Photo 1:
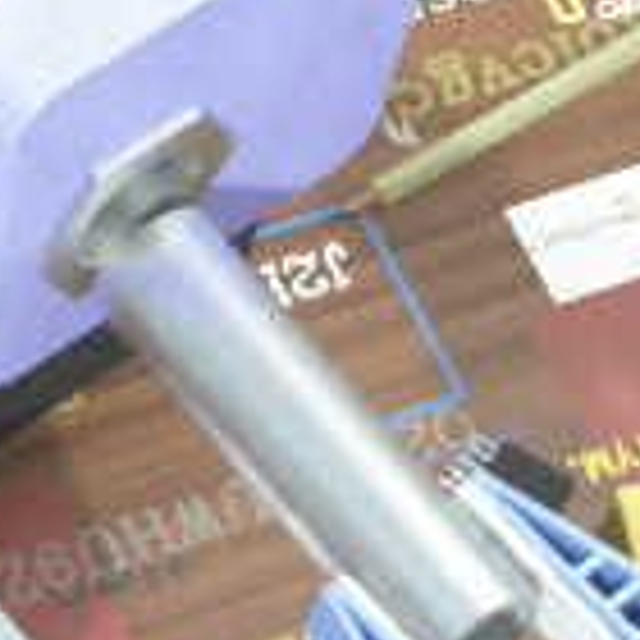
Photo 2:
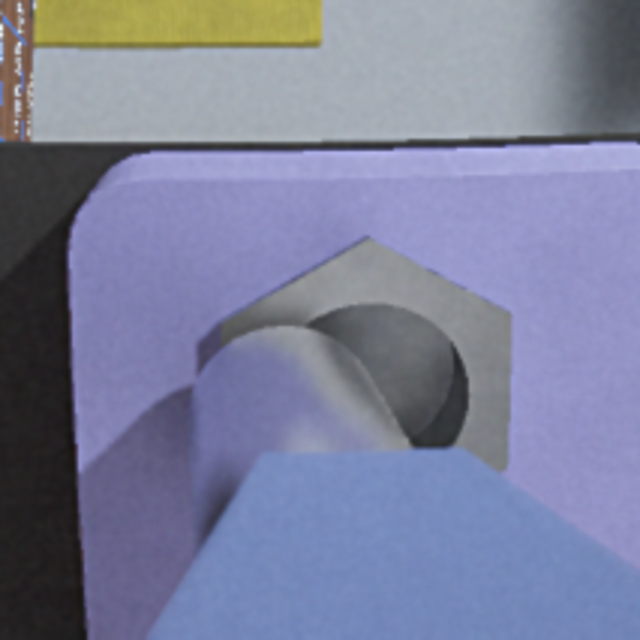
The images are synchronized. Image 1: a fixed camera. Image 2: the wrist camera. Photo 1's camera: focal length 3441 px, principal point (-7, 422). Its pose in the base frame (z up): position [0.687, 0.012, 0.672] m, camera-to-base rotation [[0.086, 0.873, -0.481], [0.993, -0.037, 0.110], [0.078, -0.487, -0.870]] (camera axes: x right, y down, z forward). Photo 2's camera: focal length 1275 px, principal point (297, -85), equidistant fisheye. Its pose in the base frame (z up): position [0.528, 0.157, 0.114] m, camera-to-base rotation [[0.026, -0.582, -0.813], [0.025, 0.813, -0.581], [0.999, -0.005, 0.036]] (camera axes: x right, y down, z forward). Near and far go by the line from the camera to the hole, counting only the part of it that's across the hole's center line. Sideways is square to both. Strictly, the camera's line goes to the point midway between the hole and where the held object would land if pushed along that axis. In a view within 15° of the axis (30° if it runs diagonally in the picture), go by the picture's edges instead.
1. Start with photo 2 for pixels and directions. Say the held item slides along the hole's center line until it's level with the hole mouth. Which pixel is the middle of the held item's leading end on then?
(282, 406)
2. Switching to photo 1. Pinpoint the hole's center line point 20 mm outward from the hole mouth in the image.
(206, 284)
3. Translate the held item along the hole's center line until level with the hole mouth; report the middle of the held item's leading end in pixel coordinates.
(133, 243)
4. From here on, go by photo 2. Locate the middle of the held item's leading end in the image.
(283, 417)
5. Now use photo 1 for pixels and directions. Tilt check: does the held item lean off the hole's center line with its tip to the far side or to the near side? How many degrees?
Far side, 5°
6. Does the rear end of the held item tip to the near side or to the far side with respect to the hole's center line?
Near side
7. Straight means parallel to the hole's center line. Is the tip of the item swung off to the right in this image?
Yes.
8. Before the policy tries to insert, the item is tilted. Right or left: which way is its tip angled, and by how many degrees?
Right, 2 degrees
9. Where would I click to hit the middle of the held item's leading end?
(148, 260)
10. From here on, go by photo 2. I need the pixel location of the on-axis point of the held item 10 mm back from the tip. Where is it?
(289, 438)
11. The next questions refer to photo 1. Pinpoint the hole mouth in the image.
(137, 210)
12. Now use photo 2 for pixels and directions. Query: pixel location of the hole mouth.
(368, 400)
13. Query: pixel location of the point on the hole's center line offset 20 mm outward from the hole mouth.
(381, 450)
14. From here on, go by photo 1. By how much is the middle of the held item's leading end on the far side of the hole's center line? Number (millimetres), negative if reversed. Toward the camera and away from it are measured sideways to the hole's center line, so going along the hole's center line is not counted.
11.5
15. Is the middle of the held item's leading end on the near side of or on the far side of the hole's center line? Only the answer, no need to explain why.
Far side
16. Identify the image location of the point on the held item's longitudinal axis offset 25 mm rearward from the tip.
(227, 351)
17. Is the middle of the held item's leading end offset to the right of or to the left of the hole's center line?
Left
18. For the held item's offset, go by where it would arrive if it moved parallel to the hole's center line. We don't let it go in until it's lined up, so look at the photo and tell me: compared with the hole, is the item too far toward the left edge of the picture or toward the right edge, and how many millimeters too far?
Toward the left edge, 5.0 mm
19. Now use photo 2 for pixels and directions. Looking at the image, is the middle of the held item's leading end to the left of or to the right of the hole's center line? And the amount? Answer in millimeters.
Left, 12.4 mm
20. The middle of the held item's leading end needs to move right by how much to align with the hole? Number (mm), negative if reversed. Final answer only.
12.4
